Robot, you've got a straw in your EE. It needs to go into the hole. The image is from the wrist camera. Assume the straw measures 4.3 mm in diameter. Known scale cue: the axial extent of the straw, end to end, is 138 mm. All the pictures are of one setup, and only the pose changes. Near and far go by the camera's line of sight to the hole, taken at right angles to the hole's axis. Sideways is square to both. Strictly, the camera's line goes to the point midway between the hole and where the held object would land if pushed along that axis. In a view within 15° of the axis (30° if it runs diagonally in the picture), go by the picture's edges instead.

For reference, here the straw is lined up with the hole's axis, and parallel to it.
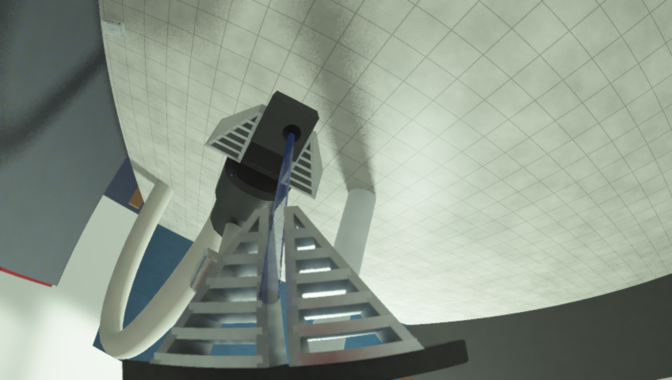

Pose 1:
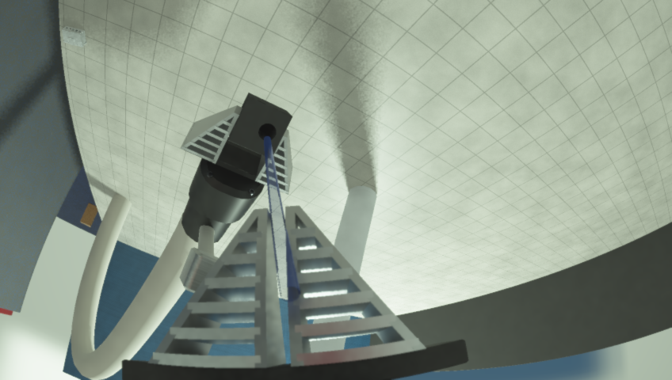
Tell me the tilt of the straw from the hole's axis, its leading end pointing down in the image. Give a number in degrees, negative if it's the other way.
0

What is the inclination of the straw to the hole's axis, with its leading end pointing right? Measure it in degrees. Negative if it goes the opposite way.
+2

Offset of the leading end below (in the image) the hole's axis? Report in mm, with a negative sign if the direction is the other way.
+0.4

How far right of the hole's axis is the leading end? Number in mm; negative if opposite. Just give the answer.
-1.5
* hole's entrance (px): [267, 132]
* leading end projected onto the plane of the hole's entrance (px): [265, 133]

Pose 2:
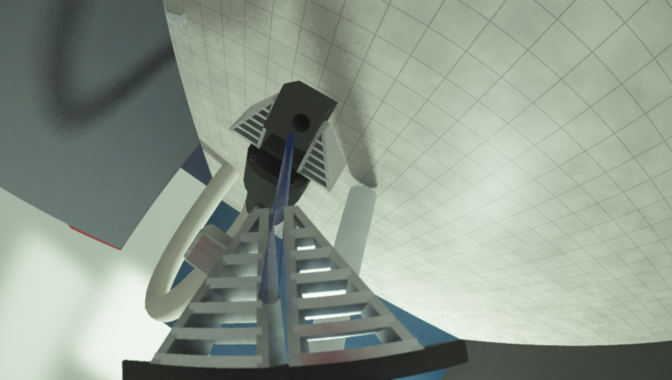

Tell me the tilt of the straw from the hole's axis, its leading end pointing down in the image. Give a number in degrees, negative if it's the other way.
0

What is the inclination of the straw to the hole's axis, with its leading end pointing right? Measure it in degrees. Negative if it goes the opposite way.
-17

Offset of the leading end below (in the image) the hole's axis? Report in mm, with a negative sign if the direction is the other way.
+6.1

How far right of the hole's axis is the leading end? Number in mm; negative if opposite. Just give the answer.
-2.8
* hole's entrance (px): [300, 123]
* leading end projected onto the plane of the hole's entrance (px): [296, 132]

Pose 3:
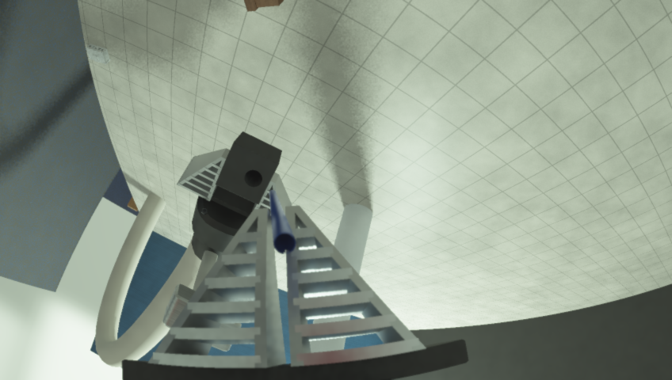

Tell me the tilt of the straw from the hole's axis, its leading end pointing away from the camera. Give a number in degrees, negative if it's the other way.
+20

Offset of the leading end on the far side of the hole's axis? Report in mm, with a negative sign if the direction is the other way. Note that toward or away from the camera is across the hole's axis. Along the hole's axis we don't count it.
+0.4

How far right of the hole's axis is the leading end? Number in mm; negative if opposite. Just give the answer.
+14.5
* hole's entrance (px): [253, 178]
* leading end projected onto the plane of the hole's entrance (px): [274, 185]

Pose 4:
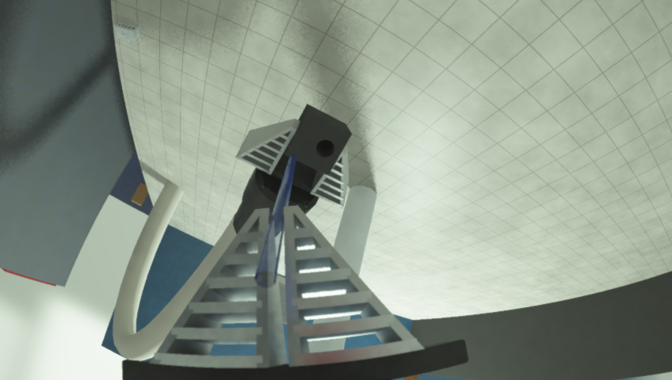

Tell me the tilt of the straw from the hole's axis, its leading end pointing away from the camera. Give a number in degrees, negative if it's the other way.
+8

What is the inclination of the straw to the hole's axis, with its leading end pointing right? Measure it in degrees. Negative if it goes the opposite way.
0

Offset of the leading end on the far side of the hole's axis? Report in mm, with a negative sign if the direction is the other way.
+0.8

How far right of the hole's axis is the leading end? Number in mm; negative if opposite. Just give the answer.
-20.6
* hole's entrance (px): [325, 148]
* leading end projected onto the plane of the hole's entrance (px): [293, 152]

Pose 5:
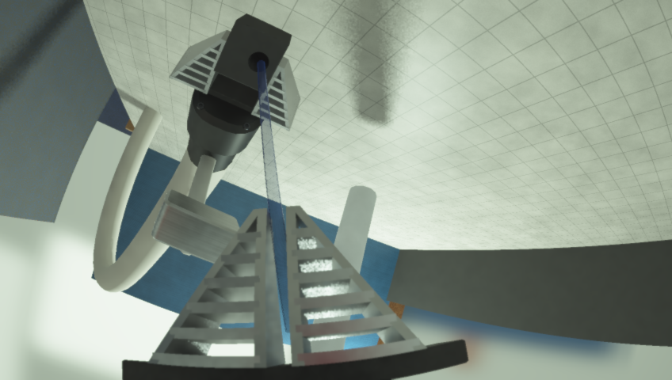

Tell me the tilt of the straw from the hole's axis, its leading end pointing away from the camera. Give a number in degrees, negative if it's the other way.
-5

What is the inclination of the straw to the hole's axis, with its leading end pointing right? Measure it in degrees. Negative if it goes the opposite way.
-12

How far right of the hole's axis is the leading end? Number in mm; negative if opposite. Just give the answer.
+1.7
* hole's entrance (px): [258, 62]
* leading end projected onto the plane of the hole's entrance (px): [261, 62]

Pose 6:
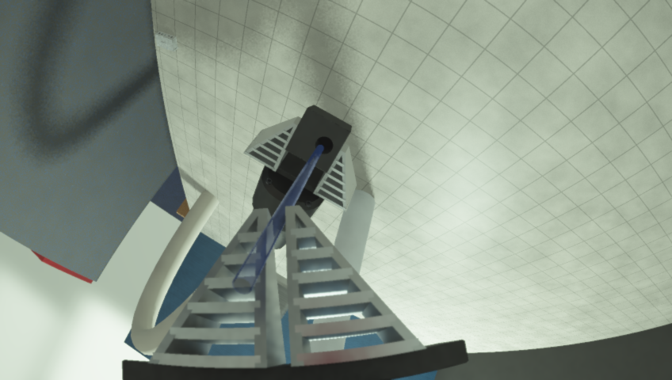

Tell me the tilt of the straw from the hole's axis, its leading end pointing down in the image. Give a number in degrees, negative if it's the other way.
0

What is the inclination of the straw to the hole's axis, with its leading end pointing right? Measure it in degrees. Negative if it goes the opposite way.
0

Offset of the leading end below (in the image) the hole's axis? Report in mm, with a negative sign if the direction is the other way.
-1.4

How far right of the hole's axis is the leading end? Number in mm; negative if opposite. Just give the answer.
-0.5
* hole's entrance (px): [324, 145]
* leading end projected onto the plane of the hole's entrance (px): [323, 143]

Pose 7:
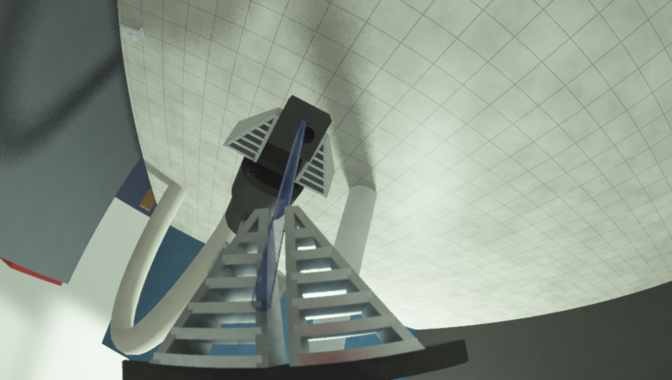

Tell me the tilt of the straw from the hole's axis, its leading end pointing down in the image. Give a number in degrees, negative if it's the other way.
-5

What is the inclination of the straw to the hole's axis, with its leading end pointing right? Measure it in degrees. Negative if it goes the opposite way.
+2

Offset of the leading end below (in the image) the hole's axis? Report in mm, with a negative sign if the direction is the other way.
-11.5

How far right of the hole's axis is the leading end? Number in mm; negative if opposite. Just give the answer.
-0.9
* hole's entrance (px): [305, 135]
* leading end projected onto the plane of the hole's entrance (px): [304, 118]
